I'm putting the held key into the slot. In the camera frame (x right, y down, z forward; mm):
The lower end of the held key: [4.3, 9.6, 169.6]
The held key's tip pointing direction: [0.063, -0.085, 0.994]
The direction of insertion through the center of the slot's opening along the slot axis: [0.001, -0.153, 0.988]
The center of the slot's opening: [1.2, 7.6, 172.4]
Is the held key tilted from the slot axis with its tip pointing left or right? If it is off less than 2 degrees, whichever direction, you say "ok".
Right

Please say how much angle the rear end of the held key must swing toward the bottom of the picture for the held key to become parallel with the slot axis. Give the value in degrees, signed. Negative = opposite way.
+4

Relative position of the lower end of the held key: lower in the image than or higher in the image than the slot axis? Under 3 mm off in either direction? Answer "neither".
neither

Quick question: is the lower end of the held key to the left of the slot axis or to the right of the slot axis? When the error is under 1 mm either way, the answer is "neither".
Right
